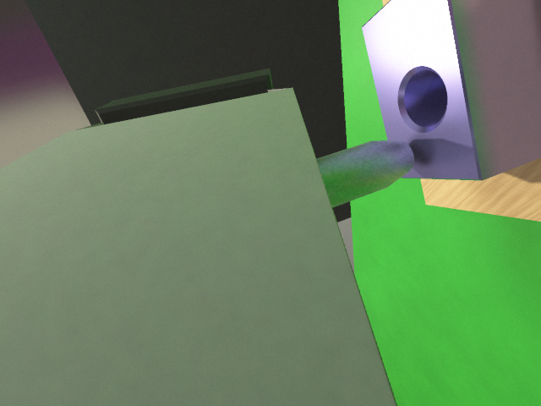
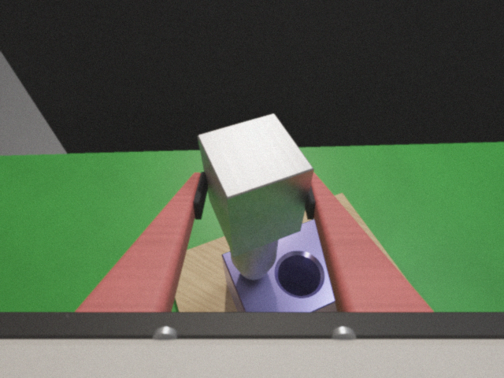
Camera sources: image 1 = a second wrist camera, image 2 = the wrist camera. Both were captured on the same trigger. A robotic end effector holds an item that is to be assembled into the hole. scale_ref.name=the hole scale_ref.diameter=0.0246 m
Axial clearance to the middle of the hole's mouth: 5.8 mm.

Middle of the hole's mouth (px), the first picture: x=420, y=100
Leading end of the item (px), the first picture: x=401, y=156
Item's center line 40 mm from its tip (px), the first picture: x=329, y=181
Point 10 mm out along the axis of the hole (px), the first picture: x=401, y=106
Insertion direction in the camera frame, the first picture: [0.93, -0.32, 0.18]
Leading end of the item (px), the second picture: x=253, y=265
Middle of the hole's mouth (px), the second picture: x=299, y=273
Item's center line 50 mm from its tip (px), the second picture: x=253, y=216
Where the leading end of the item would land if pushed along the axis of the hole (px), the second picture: x=253, y=269
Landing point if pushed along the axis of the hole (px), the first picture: x=411, y=153
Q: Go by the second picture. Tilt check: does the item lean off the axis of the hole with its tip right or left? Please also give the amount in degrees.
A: 0°
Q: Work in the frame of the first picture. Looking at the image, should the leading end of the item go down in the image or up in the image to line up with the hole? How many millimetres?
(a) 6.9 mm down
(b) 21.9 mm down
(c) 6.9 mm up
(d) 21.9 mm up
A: d
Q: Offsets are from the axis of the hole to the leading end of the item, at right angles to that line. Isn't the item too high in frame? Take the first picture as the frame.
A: No
